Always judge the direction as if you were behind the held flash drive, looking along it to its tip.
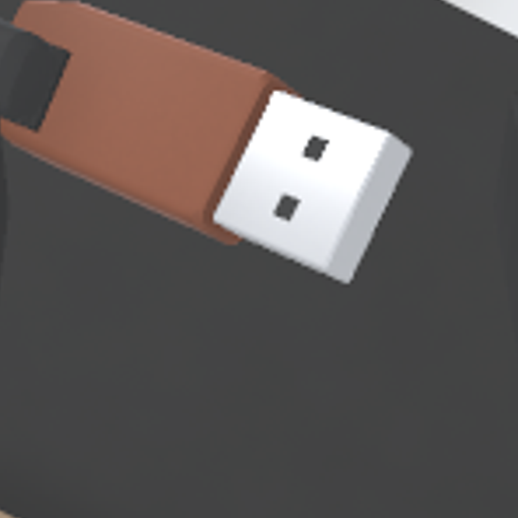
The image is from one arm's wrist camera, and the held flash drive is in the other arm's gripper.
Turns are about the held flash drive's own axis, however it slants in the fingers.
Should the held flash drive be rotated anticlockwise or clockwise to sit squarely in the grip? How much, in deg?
Clockwise, 4.2°
